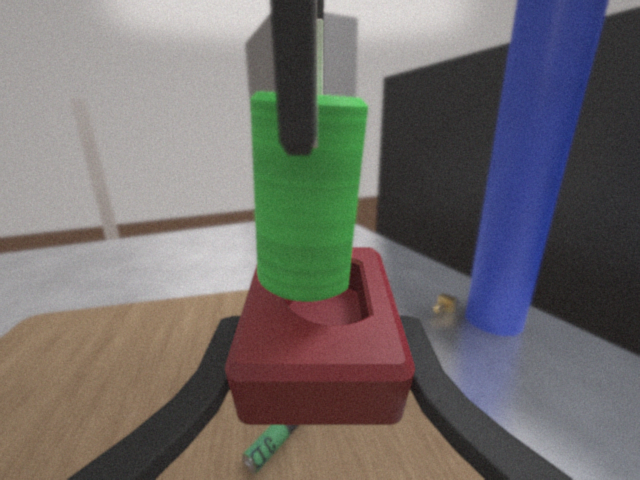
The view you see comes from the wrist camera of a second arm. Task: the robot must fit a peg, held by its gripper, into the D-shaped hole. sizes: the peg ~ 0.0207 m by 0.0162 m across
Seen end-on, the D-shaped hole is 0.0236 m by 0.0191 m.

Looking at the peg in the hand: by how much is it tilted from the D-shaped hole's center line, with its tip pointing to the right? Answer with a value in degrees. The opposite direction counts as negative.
-3
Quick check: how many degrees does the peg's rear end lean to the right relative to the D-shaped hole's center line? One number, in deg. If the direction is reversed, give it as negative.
3
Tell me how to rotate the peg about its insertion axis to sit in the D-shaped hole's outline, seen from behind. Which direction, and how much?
Clockwise, 22 degrees
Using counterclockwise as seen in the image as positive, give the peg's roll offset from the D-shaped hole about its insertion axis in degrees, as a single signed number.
22
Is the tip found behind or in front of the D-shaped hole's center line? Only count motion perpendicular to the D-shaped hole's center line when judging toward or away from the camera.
In front
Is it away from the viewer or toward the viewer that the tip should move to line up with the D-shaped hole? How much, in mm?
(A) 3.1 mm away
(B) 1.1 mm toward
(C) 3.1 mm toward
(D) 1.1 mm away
A
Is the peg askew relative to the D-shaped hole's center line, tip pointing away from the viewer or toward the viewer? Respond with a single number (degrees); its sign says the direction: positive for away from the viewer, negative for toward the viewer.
-5
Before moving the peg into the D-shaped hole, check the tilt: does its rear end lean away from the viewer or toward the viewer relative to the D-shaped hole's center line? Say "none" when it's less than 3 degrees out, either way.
Away
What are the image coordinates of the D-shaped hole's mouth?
(333, 285)
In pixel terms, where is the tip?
(305, 275)
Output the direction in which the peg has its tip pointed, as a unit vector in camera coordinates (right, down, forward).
[-0.05, 0.90, 0.44]
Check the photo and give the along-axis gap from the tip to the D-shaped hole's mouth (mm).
5.2 mm
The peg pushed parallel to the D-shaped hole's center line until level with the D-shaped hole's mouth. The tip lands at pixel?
(306, 294)
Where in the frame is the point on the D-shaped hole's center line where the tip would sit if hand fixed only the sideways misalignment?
(333, 267)
